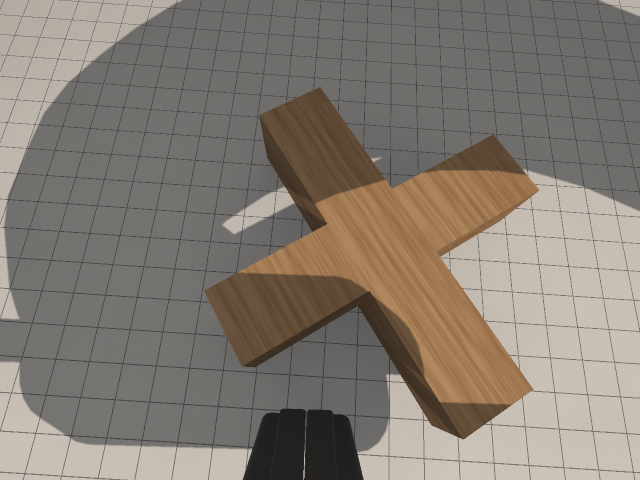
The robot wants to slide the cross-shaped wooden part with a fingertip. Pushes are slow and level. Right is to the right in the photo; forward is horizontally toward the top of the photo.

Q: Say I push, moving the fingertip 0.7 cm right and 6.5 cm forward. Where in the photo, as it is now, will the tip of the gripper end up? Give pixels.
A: [331, 202]

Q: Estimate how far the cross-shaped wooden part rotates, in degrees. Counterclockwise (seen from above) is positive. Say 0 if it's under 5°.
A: -38
